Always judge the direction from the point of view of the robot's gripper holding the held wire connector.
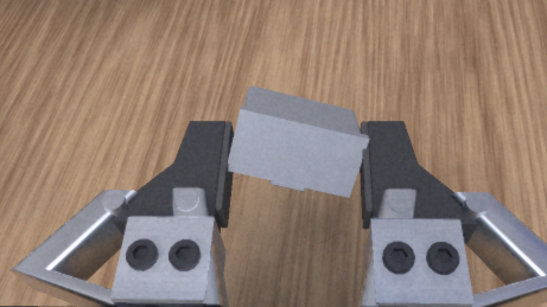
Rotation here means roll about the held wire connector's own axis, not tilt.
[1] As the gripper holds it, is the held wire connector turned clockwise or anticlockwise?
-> Clockwise

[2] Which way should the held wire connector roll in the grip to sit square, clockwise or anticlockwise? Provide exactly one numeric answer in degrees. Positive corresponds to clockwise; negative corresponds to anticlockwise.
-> -15
